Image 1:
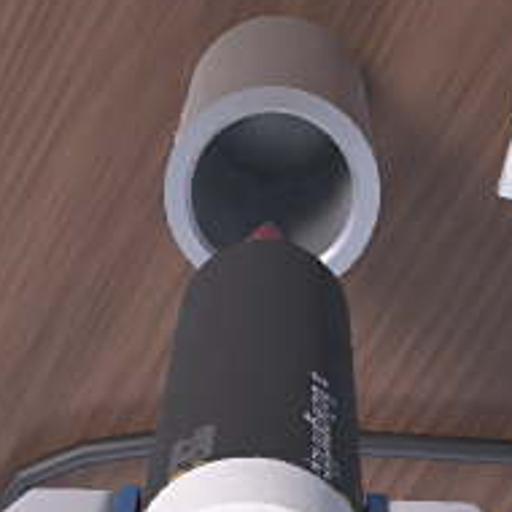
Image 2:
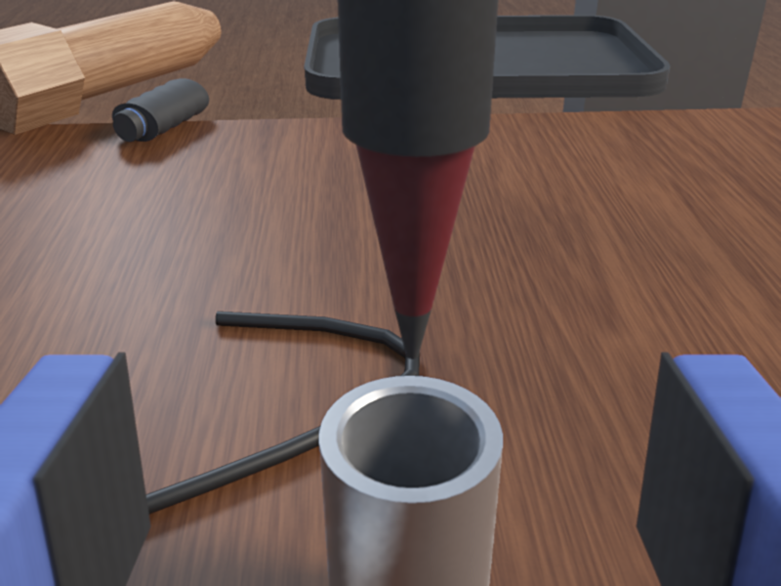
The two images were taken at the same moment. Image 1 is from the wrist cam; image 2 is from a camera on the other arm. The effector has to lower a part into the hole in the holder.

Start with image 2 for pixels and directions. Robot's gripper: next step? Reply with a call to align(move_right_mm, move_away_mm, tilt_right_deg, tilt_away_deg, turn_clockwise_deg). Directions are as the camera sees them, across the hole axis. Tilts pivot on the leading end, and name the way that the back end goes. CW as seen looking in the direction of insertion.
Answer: align(0.0, 0.0, 0, 0, 0)
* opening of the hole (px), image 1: [271, 195]
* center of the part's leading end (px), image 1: [269, 228]
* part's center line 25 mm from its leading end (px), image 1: [265, 300]
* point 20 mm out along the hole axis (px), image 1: [268, 245]
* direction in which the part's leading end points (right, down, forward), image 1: [0.03, -0.45, 0.89]
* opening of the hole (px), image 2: [410, 433]
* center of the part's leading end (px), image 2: [412, 355]
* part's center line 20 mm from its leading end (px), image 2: [414, 219]
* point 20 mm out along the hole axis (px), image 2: [412, 314]
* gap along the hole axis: 13.6 mm
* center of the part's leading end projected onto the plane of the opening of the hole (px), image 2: [410, 433]
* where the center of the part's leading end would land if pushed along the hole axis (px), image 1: [271, 195]
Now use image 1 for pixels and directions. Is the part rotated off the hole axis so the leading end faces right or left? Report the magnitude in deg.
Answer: 0°
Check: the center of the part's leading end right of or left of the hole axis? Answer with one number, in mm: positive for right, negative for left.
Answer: 0.0
